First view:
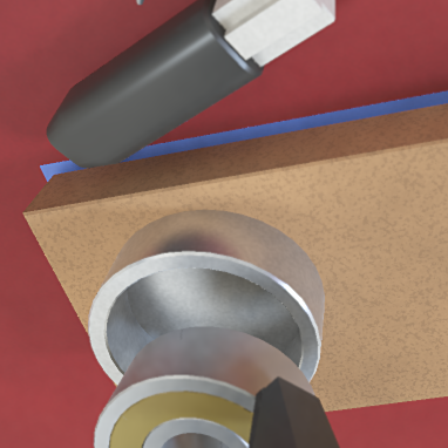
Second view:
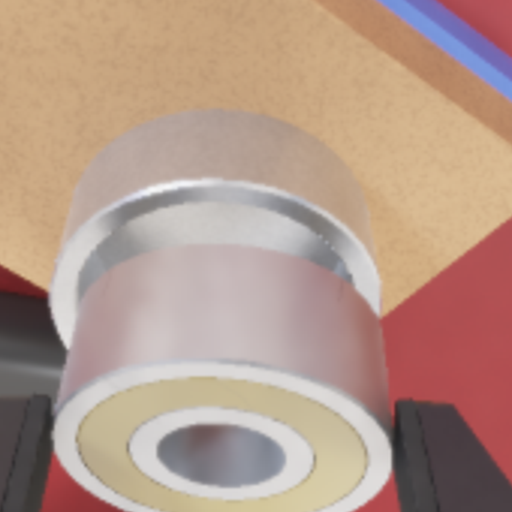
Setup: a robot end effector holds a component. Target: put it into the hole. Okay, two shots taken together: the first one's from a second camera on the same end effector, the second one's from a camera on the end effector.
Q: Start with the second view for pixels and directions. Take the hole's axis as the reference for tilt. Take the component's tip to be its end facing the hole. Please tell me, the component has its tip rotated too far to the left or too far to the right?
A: Too far to the right.

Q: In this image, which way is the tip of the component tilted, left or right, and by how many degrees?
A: Right, 2 degrees

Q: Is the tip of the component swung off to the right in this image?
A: Yes.

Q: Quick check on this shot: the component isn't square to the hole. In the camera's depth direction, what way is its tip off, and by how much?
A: Toward the camera, 8°

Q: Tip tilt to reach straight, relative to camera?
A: 8° away from the camera.

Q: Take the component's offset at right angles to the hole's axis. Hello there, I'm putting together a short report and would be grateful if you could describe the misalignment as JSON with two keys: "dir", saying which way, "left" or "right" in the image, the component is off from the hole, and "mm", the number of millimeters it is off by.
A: {"dir": "right", "mm": 2}

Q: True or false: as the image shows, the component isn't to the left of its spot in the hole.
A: True

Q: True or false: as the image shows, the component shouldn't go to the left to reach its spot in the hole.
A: False

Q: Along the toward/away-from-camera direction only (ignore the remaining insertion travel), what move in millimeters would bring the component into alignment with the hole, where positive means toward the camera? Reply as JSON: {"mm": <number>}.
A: {"mm": -7}

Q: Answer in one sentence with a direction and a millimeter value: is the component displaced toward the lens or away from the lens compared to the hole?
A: It is displaced 7 mm toward the lens.

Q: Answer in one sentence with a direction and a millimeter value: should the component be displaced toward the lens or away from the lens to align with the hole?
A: It should be displaced 7 mm away from the lens.
